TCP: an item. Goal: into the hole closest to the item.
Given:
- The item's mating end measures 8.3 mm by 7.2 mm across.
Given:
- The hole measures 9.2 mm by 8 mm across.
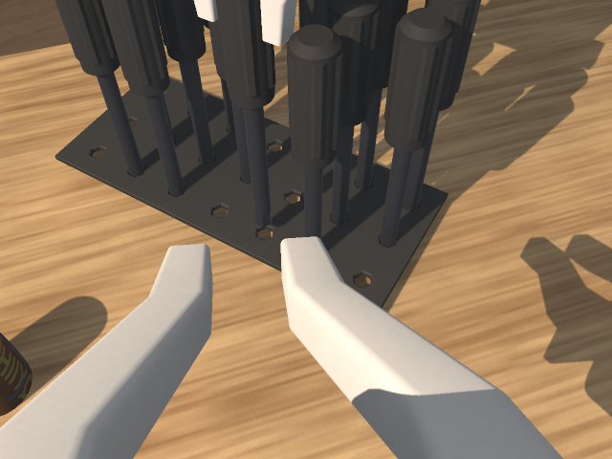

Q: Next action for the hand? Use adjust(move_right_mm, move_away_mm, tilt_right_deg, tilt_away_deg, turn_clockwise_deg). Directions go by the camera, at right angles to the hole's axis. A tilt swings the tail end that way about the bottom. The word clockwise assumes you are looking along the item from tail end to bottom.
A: adjust(0.2, 0.2, 0, 0, 0)
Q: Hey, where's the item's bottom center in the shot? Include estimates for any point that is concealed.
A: (263, 221)
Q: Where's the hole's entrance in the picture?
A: (264, 231)
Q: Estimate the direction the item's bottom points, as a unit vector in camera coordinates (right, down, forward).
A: [0.01, 0.59, 0.80]
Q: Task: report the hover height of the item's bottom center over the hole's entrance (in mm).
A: 9 mm
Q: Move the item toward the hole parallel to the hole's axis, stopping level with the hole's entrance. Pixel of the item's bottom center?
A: (264, 232)
